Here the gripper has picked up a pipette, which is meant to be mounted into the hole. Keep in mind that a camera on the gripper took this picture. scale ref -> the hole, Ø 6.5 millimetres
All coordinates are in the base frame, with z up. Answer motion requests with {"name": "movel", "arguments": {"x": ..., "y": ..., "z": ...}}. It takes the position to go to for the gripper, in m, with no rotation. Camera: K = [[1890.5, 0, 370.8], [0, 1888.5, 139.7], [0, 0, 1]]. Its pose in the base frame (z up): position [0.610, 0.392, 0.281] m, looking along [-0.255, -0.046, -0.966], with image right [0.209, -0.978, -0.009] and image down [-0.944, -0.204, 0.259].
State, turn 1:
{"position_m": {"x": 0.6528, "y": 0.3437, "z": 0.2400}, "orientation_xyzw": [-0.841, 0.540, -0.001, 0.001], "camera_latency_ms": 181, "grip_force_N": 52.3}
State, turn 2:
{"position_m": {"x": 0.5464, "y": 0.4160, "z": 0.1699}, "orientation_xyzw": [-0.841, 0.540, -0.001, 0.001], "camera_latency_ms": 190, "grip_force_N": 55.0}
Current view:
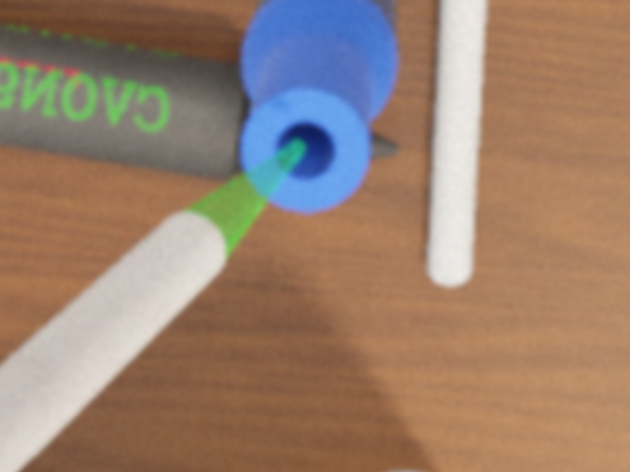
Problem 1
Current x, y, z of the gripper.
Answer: {"x": 0.5464, "y": 0.4160, "z": 0.1699}
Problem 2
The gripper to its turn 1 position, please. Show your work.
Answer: Now at {"x": 0.5464, "y": 0.4160, "z": 0.1699}
Move by {"x": 0.1064, "y": -0.0723, "z": 0.0701}
x: 0.5464 + 0.1064 = 0.6528
y: 0.4160 - 0.0723 = 0.3437
z: 0.1699 + 0.0701 = 0.2400
So: {"name": "movel", "arguments": {"x": 0.6528, "y": 0.3437, "z": 0.2400}}
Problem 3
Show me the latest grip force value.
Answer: 55.0 N
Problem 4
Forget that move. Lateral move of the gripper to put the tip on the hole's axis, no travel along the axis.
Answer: {"name": "movel", "arguments": {"x": 0.5447, "y": 0.4152, "z": 0.1699}}
